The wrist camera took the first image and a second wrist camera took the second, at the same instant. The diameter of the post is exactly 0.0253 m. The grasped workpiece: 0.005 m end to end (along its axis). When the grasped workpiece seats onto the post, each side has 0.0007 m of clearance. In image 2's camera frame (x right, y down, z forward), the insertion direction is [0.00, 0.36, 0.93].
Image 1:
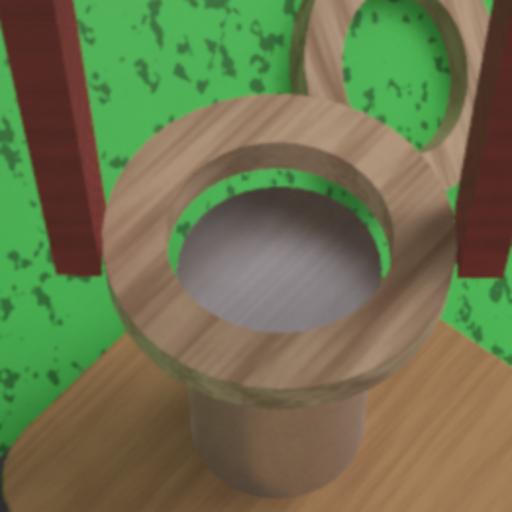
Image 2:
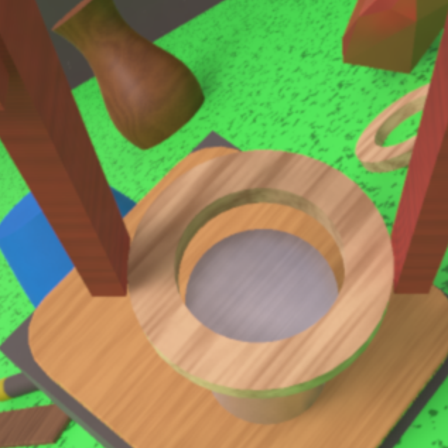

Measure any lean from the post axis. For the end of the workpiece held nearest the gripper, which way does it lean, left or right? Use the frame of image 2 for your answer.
left
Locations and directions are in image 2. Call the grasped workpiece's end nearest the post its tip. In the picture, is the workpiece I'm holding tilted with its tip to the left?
No
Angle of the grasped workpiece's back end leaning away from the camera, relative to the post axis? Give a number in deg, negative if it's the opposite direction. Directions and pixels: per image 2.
1
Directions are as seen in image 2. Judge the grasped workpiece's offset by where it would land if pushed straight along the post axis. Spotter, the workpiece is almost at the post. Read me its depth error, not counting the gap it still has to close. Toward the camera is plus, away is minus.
-2 mm
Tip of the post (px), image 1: (279, 268)
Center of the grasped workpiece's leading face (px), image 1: (278, 259)
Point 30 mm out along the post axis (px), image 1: (281, 87)
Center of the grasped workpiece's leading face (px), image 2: (261, 275)
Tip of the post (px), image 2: (261, 297)
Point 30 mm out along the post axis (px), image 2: (254, 207)
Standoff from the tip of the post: 4 mm
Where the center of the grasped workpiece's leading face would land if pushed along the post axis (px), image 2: (262, 286)
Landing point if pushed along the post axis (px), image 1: (278, 281)
